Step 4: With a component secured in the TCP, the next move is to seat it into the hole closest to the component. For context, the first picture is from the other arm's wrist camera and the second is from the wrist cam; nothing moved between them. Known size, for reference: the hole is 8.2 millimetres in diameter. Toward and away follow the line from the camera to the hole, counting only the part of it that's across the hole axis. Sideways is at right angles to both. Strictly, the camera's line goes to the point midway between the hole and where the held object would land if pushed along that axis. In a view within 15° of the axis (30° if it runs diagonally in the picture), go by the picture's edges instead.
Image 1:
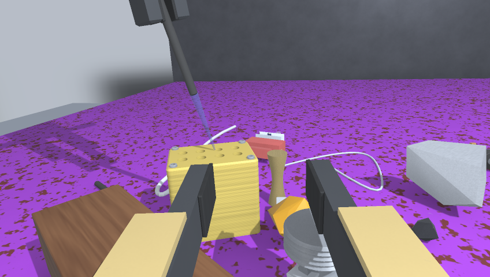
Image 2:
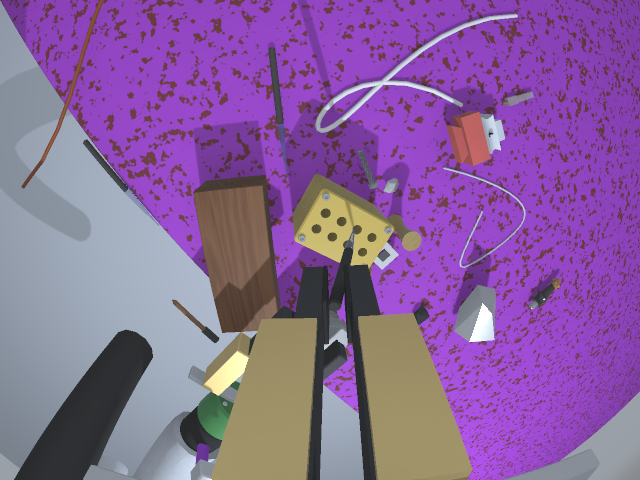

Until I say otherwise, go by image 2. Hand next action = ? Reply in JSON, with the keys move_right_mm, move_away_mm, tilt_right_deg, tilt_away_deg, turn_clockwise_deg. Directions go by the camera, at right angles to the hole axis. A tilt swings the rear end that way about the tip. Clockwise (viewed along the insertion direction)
{"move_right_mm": 2.0, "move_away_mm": 1.8, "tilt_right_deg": 12, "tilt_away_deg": 10, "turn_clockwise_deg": 0}
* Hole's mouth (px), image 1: (217, 149)
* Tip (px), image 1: (214, 149)
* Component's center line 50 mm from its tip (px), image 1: (194, 96)
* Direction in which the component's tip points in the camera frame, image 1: [0.27, 0.86, 0.42]
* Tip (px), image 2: (354, 229)
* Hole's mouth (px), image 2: (357, 229)
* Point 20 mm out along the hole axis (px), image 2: (362, 238)
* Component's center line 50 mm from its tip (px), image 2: (348, 250)
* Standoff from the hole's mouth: 0 mm
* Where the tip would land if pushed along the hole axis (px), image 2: (353, 229)
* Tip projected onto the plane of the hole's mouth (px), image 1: (214, 150)
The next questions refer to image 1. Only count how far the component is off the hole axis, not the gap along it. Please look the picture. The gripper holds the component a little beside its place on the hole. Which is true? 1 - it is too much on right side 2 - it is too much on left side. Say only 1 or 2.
2
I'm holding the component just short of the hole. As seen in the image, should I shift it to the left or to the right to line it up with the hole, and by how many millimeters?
To the right, 3 mm
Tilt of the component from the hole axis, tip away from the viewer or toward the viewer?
Away
